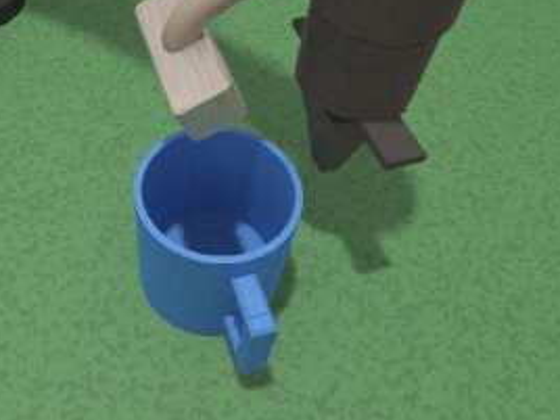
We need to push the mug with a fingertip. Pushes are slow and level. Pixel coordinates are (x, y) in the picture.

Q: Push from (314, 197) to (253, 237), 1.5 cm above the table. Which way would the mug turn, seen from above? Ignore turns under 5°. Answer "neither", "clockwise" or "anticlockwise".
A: neither

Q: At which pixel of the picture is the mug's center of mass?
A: (215, 247)

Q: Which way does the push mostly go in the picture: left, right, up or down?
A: left
